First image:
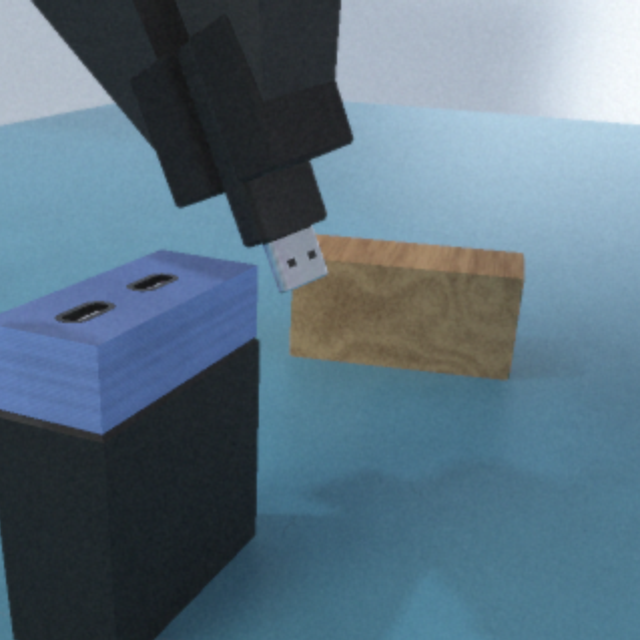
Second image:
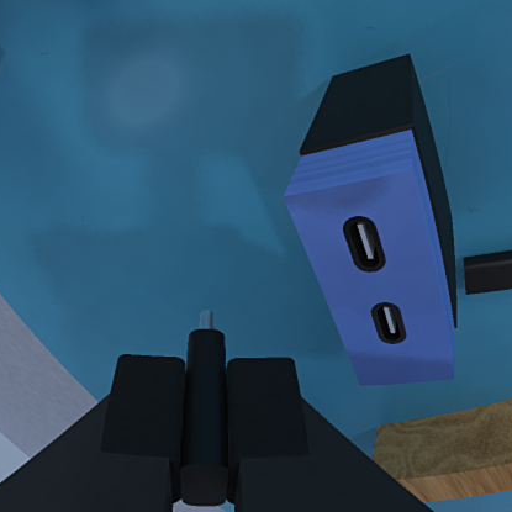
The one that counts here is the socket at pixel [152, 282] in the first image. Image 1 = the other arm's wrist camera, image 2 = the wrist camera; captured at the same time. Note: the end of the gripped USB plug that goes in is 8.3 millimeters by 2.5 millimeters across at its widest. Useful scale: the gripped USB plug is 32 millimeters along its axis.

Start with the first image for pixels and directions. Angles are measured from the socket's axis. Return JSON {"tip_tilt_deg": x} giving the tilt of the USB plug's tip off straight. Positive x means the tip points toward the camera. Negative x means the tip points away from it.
{"tip_tilt_deg": 12}

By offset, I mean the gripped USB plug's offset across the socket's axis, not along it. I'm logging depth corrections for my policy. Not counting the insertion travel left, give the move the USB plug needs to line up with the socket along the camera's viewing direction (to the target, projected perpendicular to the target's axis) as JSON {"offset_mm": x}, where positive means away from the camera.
{"offset_mm": 21.9}

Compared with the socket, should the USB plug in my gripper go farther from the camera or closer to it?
It should go farther from the camera.

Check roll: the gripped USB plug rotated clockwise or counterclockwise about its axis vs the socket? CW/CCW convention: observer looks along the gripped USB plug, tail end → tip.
clockwise

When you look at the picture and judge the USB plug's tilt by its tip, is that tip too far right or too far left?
The tip is too far right.

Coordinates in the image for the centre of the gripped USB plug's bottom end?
(304, 283)

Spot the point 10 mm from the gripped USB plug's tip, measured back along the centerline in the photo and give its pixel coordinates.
(279, 211)

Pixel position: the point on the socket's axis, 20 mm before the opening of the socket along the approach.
(148, 149)

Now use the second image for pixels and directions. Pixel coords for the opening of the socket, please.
(389, 324)

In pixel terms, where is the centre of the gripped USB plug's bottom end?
(206, 326)

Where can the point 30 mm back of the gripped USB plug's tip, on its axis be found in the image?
(204, 472)

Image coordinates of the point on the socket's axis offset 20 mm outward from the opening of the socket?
(371, 425)

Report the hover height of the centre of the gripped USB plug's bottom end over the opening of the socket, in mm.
6.5 mm

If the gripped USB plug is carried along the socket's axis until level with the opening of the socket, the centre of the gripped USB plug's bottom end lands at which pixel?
(220, 301)

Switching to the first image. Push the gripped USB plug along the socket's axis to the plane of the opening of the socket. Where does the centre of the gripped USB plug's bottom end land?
(302, 329)

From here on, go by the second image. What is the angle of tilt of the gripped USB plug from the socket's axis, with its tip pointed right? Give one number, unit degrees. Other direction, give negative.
-21

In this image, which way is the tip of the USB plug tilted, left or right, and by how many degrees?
Left, 21 degrees

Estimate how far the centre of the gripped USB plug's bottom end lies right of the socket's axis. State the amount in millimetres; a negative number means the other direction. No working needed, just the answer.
-30.2

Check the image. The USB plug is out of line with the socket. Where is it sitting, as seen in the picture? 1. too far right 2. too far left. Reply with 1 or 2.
2
